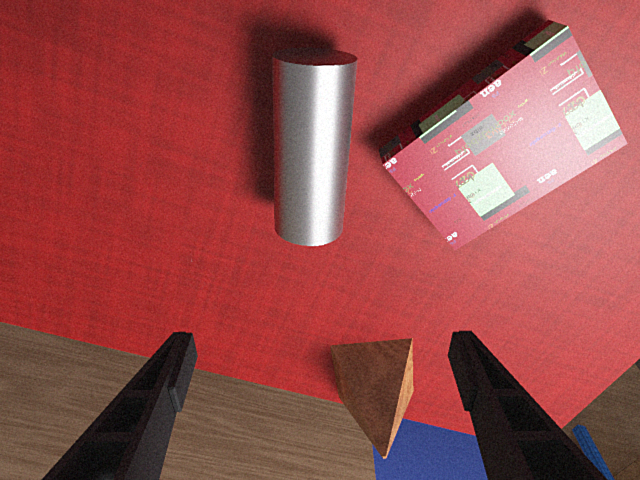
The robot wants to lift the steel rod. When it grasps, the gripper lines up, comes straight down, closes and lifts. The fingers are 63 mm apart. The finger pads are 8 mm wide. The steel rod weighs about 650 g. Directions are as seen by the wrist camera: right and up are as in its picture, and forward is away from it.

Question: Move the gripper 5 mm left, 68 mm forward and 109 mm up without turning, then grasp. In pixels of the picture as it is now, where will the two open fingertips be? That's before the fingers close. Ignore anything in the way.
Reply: (230, 32) and (388, 31)

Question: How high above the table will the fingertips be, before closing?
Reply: 21 mm

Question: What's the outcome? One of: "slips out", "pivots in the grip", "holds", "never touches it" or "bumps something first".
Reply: never touches it

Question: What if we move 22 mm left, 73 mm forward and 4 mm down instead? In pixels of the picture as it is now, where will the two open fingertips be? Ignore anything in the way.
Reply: (191, 312) and (344, 311)

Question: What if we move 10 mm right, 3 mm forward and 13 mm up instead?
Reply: (239, 291) and (486, 290)

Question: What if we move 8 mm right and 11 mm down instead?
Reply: (226, 386) and (480, 385)
